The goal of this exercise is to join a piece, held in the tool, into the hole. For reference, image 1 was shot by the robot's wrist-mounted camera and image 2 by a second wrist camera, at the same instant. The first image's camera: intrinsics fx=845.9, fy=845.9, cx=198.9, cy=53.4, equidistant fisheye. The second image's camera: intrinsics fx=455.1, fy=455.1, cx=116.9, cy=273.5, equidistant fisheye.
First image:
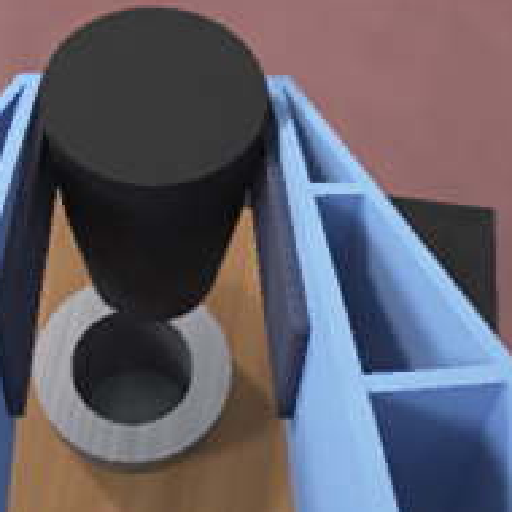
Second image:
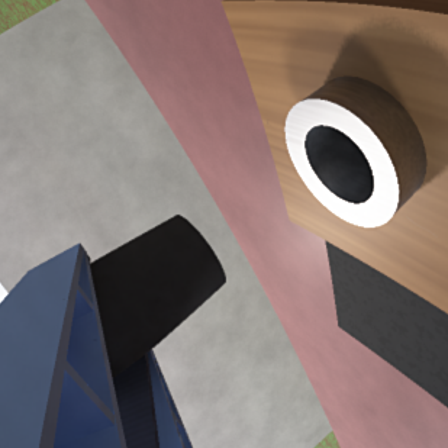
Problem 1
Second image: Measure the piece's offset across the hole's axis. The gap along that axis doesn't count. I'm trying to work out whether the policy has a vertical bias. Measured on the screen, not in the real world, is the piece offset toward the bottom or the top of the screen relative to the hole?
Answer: Top

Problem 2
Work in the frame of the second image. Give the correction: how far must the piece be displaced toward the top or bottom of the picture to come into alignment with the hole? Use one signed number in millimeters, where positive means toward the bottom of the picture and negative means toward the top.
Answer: +4.8 mm

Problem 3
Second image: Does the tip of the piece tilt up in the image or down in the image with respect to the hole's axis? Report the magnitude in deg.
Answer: 2 degrees down

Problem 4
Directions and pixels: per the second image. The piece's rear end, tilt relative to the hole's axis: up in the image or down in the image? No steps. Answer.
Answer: up
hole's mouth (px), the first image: (132, 366)
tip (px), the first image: (153, 263)
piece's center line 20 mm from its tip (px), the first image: (153, 189)
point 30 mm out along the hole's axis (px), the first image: (127, 310)
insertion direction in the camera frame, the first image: [-0.04, 0.61, 0.79]
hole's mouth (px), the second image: (338, 165)
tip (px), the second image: (199, 249)
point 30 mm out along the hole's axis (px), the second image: (254, 234)
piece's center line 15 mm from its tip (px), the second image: (143, 290)
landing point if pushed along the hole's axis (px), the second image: (326, 150)
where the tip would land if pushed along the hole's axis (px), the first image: (153, 353)
